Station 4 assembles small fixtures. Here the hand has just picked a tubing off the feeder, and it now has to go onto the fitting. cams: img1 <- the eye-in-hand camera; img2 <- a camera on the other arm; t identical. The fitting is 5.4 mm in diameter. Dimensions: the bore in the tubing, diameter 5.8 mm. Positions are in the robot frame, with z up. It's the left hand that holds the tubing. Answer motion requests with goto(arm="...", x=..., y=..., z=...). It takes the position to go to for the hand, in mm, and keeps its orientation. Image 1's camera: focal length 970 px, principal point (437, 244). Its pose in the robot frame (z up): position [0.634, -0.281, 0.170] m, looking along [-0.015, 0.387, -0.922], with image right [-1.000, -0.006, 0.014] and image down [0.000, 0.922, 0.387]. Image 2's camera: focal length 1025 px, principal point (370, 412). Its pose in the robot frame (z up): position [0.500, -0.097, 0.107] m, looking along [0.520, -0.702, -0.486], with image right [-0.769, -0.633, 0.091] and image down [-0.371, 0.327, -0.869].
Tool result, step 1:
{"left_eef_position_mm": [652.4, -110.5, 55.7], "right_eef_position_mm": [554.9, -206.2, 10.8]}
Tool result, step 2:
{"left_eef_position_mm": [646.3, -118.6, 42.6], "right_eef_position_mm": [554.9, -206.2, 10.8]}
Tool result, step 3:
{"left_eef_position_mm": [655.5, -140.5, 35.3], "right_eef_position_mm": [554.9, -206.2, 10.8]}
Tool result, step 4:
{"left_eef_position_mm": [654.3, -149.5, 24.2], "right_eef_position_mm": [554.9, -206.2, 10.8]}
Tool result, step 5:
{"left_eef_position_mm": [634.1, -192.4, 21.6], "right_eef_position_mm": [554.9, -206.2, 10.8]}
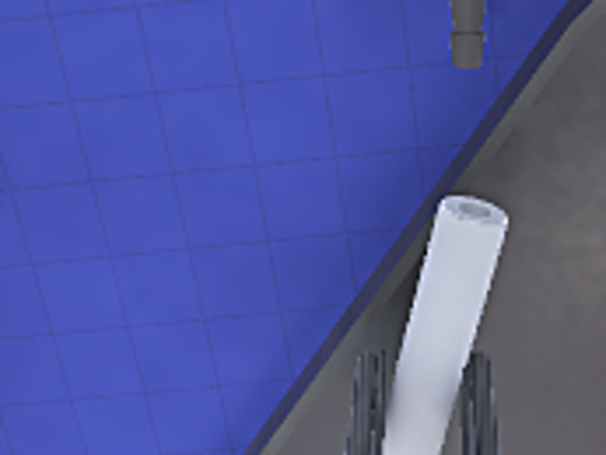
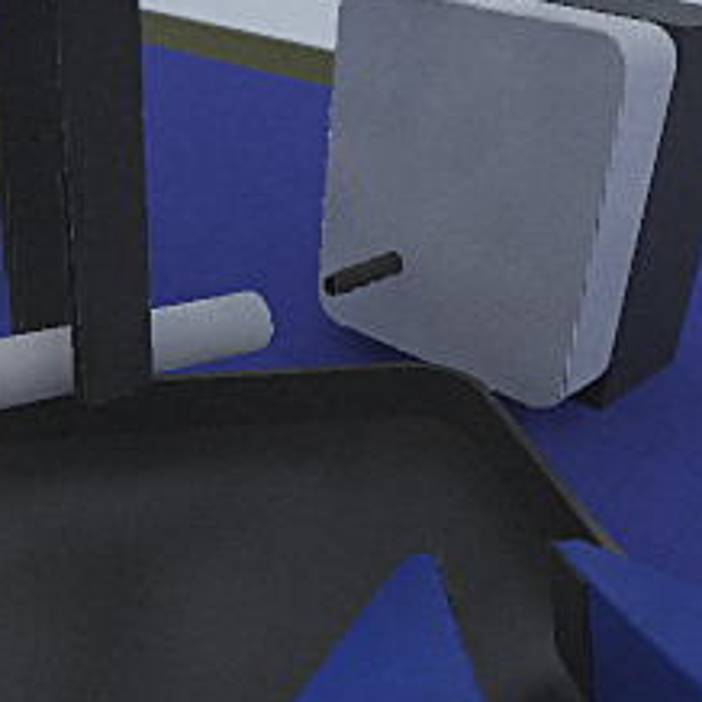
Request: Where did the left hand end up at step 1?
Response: [652.4, -110.5, 55.7]

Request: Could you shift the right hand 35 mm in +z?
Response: goto(arm="right", x=554.9, y=-206.2, z=45.8)
